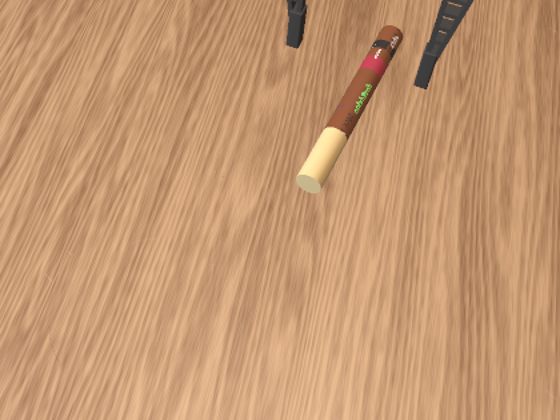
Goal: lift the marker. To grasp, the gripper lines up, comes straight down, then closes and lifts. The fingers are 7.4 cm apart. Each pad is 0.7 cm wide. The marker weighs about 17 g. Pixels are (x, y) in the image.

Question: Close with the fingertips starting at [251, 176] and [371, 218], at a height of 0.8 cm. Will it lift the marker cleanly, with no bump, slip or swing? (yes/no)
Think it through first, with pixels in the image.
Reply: Way in: clear.
Between the pads: nothing. They close 0.4 cm to the side of it.
Answer: no
